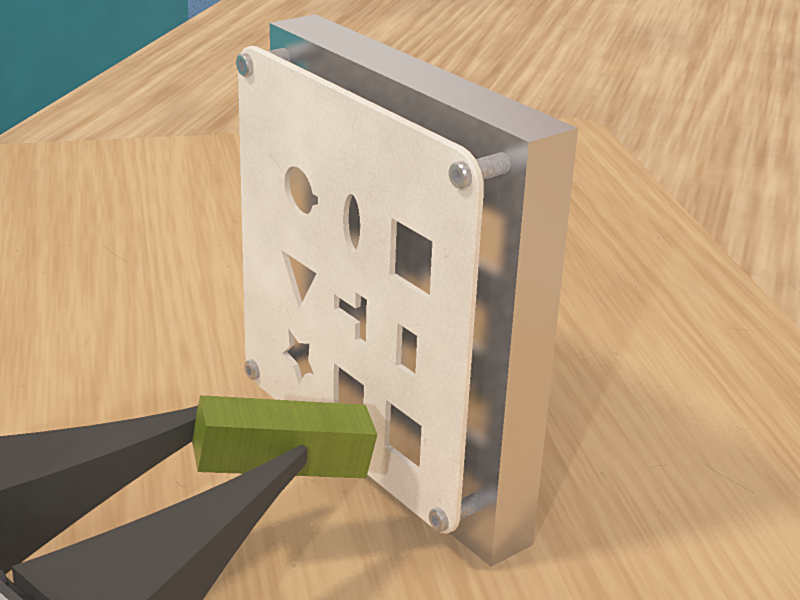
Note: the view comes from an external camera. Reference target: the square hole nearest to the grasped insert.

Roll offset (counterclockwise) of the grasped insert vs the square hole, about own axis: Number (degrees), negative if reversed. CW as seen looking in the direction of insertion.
-3

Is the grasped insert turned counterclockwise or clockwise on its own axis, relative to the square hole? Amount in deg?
3° clockwise

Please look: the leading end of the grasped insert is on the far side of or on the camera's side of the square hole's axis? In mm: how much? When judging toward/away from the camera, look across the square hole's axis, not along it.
2.0 mm to the far side

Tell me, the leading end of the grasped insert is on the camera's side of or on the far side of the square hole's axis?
far side

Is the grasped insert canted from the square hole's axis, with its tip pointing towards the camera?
yes

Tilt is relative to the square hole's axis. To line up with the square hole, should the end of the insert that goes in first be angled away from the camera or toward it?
away

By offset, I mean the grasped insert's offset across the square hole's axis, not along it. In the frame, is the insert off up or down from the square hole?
up

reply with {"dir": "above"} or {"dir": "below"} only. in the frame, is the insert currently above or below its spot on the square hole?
{"dir": "above"}

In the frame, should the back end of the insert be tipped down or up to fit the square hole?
down

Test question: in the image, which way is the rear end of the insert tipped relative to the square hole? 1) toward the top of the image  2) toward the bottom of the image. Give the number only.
1

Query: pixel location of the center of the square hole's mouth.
(402, 436)

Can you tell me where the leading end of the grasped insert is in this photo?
(366, 441)

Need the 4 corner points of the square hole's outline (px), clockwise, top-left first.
(385, 399), (421, 426), (419, 473), (384, 446)

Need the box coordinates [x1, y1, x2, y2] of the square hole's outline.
[384, 399, 421, 473]

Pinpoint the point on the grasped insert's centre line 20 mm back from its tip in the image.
(293, 437)

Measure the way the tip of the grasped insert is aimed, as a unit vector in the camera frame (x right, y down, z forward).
[0.95, 0.08, 0.32]

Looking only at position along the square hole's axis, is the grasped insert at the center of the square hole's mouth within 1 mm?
no

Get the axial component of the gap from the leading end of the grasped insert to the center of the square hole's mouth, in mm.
10.0

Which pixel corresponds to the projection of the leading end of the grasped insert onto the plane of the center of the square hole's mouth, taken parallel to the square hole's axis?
(395, 429)

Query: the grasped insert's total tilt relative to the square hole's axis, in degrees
26
